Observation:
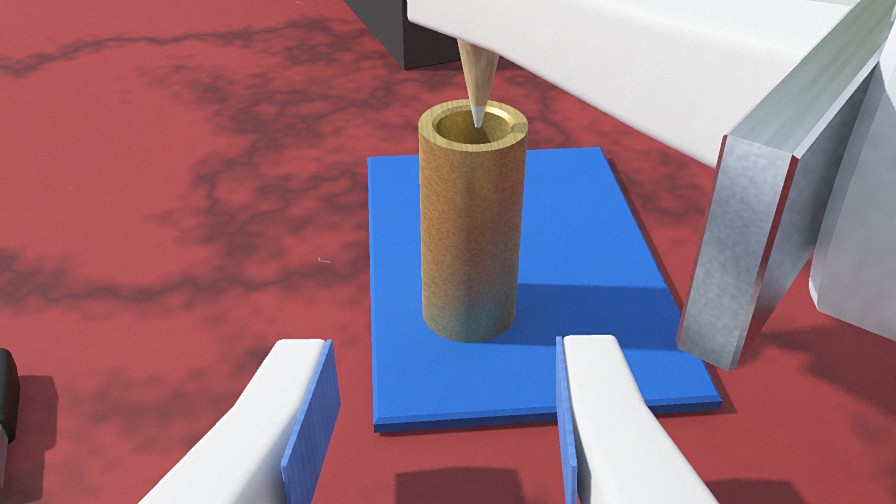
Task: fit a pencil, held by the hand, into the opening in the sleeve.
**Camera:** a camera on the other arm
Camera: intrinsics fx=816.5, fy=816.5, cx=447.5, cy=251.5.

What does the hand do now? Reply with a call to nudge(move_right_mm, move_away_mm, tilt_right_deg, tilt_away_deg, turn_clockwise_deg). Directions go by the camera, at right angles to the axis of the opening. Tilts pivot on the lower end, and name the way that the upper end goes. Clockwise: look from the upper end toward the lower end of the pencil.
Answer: nudge(-0.9, 1.2, 0, 0, 0)
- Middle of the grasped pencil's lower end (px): [478, 126]
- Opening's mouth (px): [473, 123]
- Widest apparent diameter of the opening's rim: 75 px
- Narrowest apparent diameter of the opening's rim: 36 px
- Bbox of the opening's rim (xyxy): [435, 106, 510, 142]
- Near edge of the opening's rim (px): [472, 142]
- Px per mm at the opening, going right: 5.4
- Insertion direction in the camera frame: [0.00, 0.80, 0.60]
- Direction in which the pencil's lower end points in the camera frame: [0.00, 0.80, 0.60]
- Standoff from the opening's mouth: 0.2 mm
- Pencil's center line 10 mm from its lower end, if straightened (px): [479, 75]
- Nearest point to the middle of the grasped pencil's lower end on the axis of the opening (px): [473, 123]
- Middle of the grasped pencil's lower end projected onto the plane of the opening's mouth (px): [478, 126]
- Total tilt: 0°
